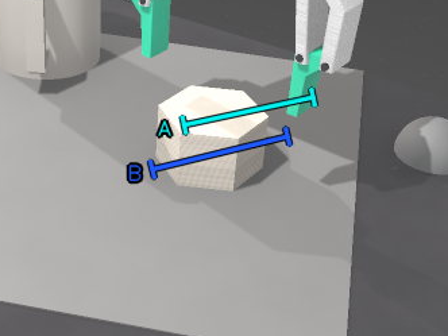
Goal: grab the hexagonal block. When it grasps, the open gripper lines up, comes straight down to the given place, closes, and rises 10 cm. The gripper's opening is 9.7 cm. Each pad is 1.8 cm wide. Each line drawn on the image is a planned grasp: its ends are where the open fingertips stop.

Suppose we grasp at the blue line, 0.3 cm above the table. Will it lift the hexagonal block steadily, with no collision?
Yes.
